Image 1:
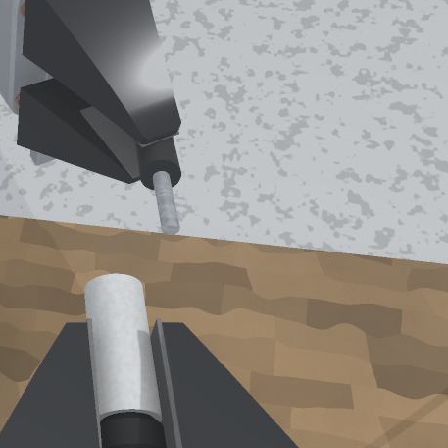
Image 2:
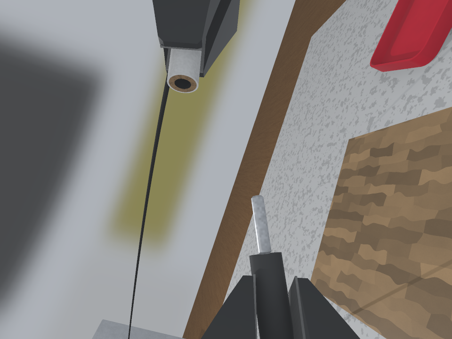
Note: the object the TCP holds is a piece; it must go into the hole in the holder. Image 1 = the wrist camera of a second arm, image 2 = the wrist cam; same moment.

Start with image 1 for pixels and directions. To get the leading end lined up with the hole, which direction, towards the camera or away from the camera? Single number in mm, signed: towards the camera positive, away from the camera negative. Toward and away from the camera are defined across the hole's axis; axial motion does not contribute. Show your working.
Image 1: leading end at [171, 230], hole at [113, 288]
Image 2: leading end at [256, 196], hole at [182, 83]
Let g be the gap along the axis, d the offset away from image 1's camera, and s the offset to the right in image 1
s ≈ 11.9 mm
In image 1 it looks 11.2 mm out along the axis: 0.88 g - 0.48 d + 0.03 s = 11.2
In image 2 it looks 27.0 mm across the axis (right is positive): 1.0 d - 0.06 s = 27.0
Solving: g = 27.4 mm, d = 27.7 mm
Final answer: 27.7
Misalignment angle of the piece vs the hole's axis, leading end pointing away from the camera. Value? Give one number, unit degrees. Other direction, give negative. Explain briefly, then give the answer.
Leading end at [171, 230]
20 mm back along its center line: [159, 170]
If it were straight, that would be at [157, 160]
The difference has a component of 8.9 px away from the camera
At about 2.63 px/mm, that's 8.9 / 2.63 = 3.4 mm
Its tail end leans asin(3.4 / 20) = 10° that way, so its leading end points towards the camera
Final answer: -10
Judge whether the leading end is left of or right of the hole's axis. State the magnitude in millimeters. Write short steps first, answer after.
Leading end at [171, 230], hole at [113, 288]
Gap along the axis ≈ 27.2 mm
Pushed straight in, it lands at [196, 354]
Its miss has a component of 71.1 px right
Scale that way ≈ 5.99 px/mm
Offset = 71.1 / 5.99 = 11.9 mm
Final answer: 11.9 mm right
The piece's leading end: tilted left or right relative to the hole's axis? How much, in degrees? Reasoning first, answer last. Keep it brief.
Leading end at [171, 230]
20 mm back along its center line: [159, 170]
If it were straight, that would be at [157, 160]
The difference has a component of 1.4 px right
At about 4.19 px/mm, that's 1.4 / 4.19 = 0.3 mm
Its tail end leans asin(0.3 / 20) = 1° that way, so its leading end points left
Final answer: 1° left
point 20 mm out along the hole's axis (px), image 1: [102, 186]
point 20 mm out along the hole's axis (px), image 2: [175, 148]
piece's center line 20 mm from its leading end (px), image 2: [266, 260]
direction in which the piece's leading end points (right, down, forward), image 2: [-0.12, -0.96, 0.24]
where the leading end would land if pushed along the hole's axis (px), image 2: [258, 120]
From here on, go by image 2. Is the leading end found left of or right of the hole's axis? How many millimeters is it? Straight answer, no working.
24.2 mm right
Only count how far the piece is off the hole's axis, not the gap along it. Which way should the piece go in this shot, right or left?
It should go left.
